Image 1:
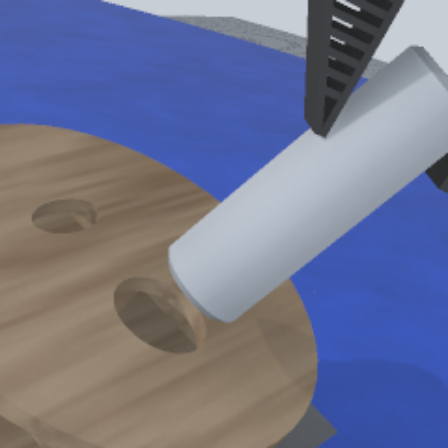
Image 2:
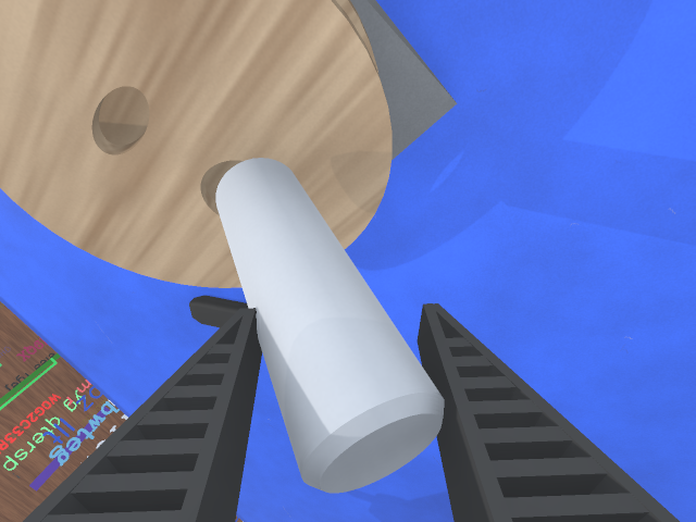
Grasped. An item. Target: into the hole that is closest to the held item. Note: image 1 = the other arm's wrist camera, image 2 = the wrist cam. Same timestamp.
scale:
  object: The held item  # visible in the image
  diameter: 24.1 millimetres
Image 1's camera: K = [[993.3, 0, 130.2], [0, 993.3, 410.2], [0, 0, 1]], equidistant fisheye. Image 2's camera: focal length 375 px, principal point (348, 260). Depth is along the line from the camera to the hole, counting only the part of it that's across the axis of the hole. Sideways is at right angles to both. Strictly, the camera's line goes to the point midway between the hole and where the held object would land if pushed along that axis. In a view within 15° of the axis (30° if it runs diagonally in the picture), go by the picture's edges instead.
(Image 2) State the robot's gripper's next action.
Swing the item's back end 17° left and 13° farther from the camera, pivoting on its tip. Move the item 4 mm left and 7 mm farther from the camera. Then slide it straight in.
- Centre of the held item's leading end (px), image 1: (196, 287)
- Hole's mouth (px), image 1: (160, 314)
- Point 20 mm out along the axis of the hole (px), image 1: (198, 256)
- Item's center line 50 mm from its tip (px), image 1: (353, 159)
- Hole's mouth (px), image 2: (242, 194)
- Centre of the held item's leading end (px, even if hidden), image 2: (257, 193)
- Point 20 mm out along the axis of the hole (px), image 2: (234, 239)
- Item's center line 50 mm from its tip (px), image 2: (316, 314)
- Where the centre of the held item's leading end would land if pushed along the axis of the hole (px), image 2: (260, 179)
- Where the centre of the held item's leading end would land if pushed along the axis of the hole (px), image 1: (183, 307)
